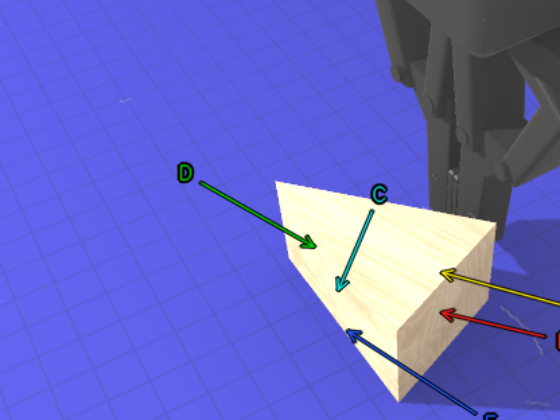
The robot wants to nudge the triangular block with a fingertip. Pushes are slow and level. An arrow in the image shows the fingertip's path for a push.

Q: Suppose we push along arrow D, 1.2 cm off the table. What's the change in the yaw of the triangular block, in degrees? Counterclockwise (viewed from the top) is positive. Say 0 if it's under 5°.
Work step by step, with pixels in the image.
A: The push goes from (201, 182) to (313, 246).
In the image, it goes mostly right.
The center of mass is at (388, 281). Projected to the push's height, it's at (388, 290).
The push's line passes through the center of mass.
Pushing right, through the center of mass, slides it with almost no turn.
Answer: 0
